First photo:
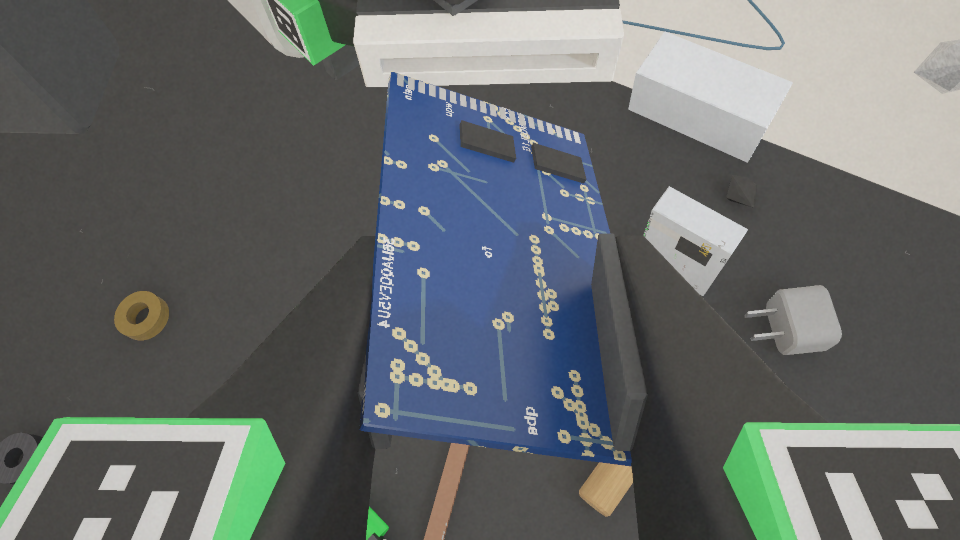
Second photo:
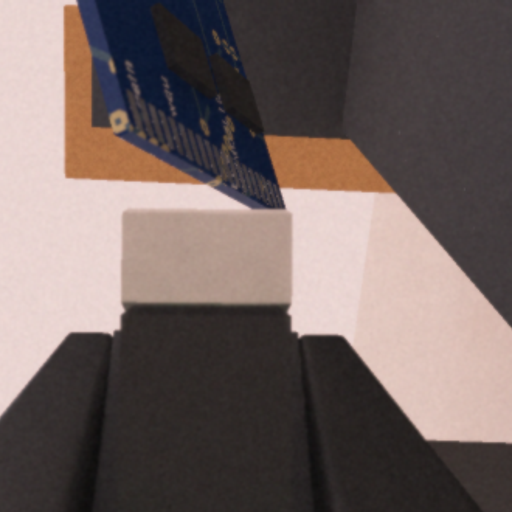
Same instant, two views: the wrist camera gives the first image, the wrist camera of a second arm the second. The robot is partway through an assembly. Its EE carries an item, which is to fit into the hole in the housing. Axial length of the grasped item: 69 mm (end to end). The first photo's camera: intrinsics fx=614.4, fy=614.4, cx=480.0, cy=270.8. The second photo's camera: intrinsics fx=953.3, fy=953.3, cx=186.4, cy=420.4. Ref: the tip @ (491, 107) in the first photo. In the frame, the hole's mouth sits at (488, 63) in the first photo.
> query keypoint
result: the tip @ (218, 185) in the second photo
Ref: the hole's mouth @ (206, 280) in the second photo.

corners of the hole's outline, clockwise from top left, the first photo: (379, 59), (598, 53), (595, 68), (383, 73)
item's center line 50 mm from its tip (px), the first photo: (514, 318)
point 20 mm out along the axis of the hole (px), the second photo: (208, 84)
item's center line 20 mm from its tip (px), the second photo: (165, 5)
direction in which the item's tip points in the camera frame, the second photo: [0.27, 0.96, -0.11]
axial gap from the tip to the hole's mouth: 9.7 mm
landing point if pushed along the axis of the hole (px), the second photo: (217, 281)
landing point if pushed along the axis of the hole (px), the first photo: (490, 67)

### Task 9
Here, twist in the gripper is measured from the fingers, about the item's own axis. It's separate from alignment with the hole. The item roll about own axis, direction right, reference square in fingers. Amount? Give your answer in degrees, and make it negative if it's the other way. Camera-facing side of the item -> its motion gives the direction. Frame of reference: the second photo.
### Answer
-24

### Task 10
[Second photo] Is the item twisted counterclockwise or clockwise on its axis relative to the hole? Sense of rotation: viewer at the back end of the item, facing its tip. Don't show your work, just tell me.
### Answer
clockwise

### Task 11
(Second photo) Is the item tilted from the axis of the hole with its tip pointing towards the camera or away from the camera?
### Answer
towards

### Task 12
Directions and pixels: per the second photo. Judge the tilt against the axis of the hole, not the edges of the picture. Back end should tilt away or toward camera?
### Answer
toward

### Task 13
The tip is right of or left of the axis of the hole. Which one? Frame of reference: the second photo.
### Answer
right

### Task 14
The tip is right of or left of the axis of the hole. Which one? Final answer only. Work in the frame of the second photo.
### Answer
right

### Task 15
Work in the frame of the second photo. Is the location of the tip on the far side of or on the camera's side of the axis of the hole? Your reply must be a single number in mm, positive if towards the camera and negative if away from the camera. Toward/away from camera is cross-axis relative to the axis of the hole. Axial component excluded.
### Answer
-0.3

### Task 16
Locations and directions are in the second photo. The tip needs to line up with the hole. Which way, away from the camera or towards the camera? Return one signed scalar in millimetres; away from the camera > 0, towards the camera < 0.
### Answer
-0.3

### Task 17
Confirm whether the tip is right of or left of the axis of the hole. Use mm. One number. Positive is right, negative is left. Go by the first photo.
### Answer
0.3
